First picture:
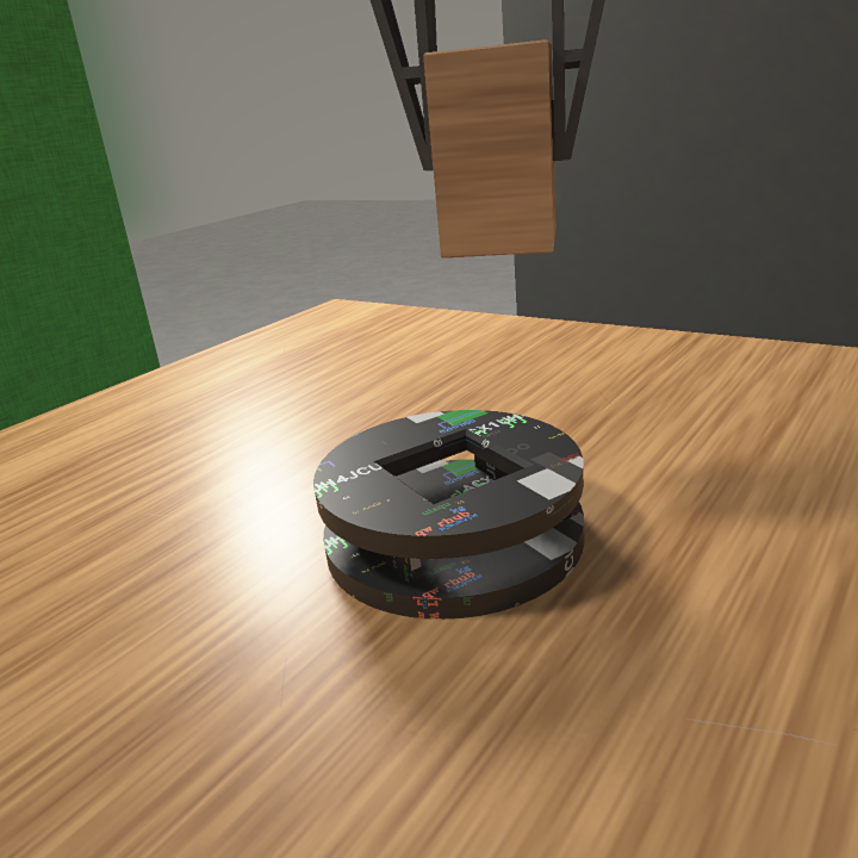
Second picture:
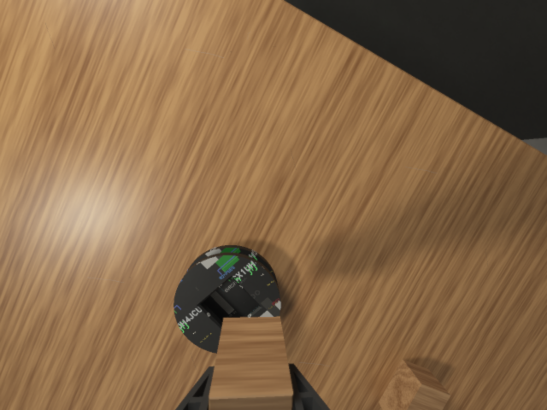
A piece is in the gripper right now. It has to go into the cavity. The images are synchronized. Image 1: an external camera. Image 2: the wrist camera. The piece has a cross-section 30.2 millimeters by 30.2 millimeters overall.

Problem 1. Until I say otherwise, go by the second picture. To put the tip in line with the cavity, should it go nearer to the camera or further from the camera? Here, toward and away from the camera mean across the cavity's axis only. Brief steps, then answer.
The second picture: tip at (251, 342), cavity at (229, 306)
The first picture: tip at (501, 243), cavity at (451, 463)
Let g be the gap along the axis, d the offset away from the second picture's camera, and s the offset to the right in the second picture
s ≈ 16.4 mm
In the second picture it looks 16.6 mm out along the axis: 0.49 g + 0.87 d - 0.06 s = 16.6
In the first picture it looks 61.0 mm out along the axis: 0.89 g - 0.43 d - 0.12 s = 61.0
Solving: g = 63.3 mm, d = -15.4 mm
Final answer: further

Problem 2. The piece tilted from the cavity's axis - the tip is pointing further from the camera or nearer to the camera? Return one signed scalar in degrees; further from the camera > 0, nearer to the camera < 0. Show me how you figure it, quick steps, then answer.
If it were straight, the piece would be seen about 35° from end-on
It's seen about 36° from end-on
Its rear end leans 36 - 35 = 1° further from the camera, so its tip points nearer to the camera
Final answer: -1
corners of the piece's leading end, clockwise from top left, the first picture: (457, 236), (554, 230), (551, 252), (442, 258)
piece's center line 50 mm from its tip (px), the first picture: (490, 48)
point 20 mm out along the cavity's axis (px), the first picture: (445, 403)
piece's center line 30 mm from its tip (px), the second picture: (251, 386)
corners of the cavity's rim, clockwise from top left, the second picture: (199, 305), (231, 278), (259, 307), (228, 333)
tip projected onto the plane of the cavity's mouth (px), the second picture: (252, 289)
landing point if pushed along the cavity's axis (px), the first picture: (512, 443)
